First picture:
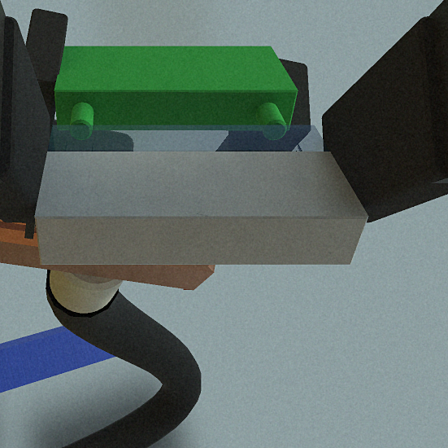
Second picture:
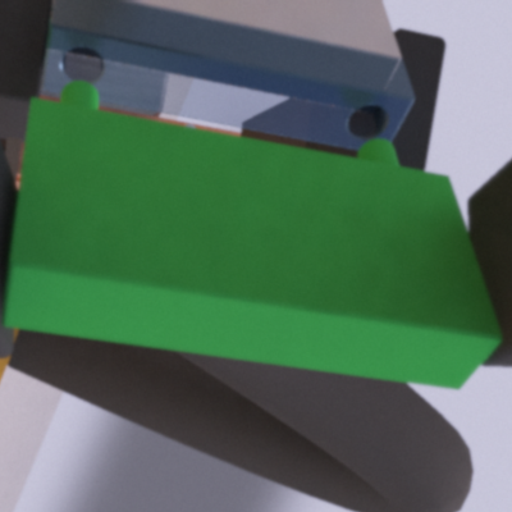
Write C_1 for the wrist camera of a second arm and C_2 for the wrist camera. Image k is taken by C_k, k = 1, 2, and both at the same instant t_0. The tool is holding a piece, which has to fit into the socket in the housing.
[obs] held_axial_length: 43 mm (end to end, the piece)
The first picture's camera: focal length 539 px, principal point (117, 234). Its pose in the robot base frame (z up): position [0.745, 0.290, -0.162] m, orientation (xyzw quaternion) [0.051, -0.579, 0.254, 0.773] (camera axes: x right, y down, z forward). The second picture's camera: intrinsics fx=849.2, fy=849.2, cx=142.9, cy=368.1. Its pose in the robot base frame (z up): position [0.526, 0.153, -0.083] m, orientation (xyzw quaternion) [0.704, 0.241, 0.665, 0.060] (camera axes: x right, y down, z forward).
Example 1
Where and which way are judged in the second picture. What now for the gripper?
It's lined up and straight, so guide it straight in.
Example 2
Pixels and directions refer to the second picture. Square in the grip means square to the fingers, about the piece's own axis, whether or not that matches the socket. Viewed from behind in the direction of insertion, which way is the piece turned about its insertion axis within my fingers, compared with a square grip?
Clockwise
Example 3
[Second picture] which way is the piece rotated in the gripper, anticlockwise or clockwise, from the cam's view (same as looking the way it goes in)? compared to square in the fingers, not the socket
clockwise
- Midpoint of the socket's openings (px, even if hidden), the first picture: (181, 146)
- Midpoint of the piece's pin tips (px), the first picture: (178, 131)
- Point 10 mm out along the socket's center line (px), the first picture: (177, 126)
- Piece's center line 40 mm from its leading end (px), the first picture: (166, 67)
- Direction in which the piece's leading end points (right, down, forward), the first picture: [0.00, 0.63, -0.78]
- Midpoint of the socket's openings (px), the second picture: (229, 95)
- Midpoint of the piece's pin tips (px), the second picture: (232, 123)
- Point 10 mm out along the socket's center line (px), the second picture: (233, 133)
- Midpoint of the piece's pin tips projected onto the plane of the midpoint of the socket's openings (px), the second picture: (228, 94)
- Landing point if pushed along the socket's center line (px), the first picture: (181, 146)
